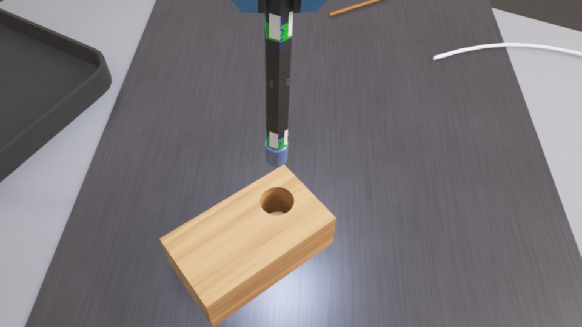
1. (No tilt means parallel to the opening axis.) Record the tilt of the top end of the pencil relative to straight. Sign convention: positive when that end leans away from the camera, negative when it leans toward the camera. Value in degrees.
-2°
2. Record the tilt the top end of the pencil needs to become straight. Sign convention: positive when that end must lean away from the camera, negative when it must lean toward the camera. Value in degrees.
2°
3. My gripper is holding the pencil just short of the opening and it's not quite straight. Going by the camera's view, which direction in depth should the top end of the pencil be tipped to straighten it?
Away from the camera
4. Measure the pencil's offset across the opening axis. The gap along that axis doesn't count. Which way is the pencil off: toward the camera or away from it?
Away from the camera, 5 mm.
